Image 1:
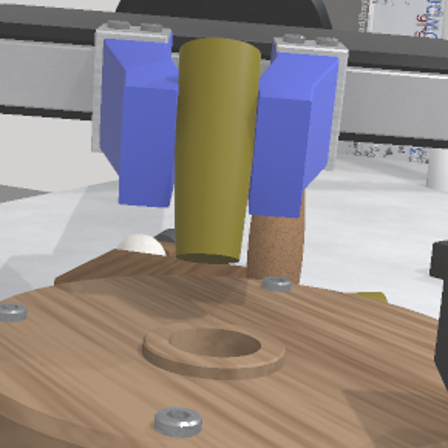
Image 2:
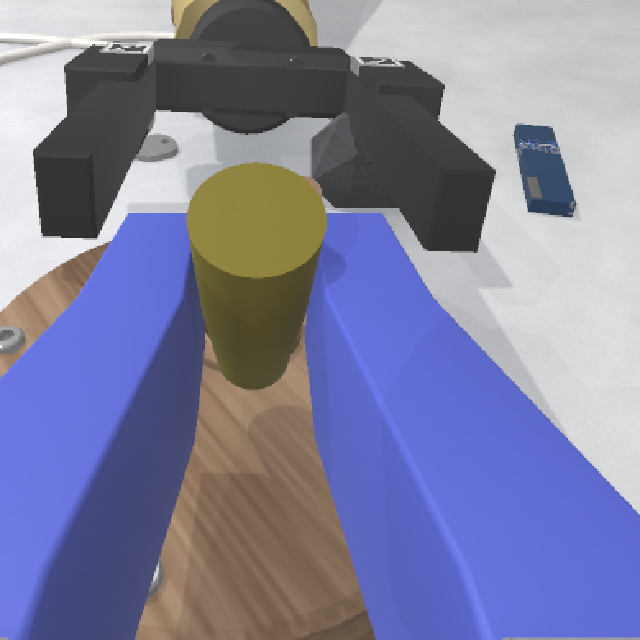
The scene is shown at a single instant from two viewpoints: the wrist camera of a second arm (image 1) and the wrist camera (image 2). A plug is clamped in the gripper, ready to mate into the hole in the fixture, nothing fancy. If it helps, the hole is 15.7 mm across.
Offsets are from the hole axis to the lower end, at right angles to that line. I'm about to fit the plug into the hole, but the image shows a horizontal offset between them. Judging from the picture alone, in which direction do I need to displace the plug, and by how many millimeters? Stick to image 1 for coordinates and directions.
Right, 2 mm.
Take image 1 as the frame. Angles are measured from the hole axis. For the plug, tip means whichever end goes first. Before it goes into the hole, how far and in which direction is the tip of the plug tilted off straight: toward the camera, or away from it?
21° toward the camera
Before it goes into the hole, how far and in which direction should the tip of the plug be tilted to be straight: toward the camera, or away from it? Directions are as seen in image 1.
21° away from the camera
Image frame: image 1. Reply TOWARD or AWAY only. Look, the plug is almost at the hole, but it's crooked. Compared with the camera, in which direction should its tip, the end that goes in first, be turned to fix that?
AWAY
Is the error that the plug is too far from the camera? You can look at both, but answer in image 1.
Yes
